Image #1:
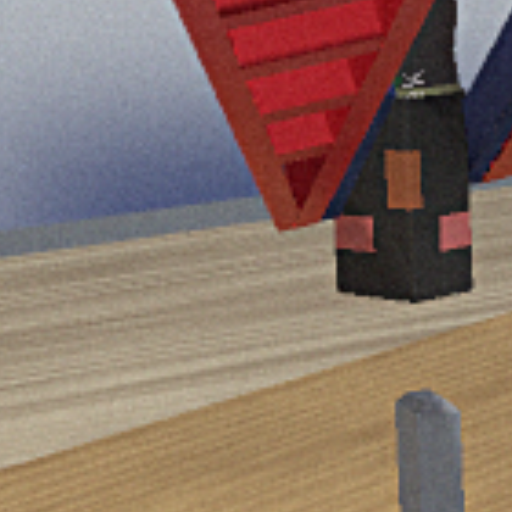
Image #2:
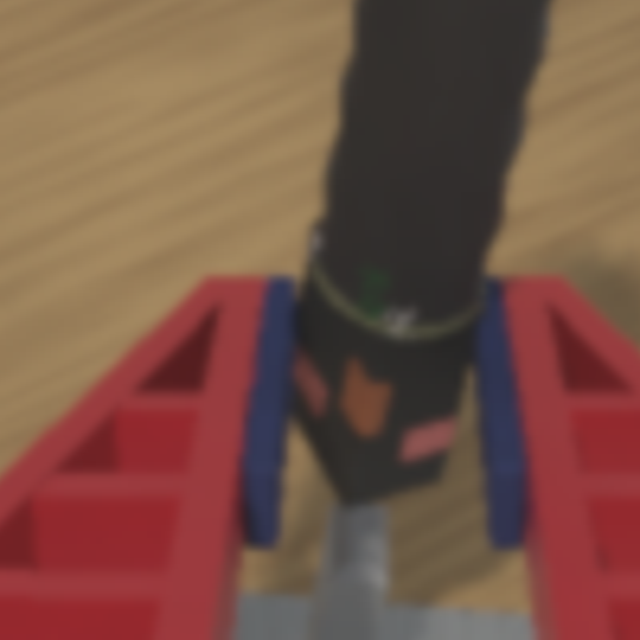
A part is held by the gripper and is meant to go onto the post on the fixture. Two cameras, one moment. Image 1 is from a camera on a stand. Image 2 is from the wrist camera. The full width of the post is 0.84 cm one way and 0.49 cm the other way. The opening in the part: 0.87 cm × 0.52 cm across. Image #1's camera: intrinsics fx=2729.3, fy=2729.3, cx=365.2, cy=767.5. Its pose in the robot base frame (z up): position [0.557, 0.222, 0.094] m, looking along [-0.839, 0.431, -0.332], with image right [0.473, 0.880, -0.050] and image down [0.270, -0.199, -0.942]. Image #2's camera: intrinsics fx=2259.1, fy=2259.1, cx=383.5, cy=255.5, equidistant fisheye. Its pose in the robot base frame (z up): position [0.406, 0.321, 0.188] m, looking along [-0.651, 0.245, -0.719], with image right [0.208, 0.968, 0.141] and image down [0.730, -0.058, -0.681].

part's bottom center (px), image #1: (405, 292)
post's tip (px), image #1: (426, 395)
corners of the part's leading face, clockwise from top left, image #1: (334, 293), (395, 280), (475, 291), (414, 304)
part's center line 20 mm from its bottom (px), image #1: (396, 103)
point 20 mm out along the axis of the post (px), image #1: (418, 211)
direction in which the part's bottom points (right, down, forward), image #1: [0.05, 0.94, 0.33]
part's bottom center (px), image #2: (361, 440)
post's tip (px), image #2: (362, 534)
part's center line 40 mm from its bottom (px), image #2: (438, 81)
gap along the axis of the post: 0.011 m
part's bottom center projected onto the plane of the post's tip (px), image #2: (343, 522)
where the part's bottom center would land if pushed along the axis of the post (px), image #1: (409, 395)
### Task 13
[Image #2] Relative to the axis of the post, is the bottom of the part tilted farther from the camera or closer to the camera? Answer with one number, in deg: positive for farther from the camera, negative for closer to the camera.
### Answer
0
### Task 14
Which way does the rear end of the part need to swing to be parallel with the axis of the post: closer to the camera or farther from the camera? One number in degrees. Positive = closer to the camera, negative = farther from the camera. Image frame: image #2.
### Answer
0
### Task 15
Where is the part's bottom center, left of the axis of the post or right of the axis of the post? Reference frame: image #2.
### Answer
left
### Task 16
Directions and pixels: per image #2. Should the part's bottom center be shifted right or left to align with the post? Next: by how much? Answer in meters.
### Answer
right, 0.002 m
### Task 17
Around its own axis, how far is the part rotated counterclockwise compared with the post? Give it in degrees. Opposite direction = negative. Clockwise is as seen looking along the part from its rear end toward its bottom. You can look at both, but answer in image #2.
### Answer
26
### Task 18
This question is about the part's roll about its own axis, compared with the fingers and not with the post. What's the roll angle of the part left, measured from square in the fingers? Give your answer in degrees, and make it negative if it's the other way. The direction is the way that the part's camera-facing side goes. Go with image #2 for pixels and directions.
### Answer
-26
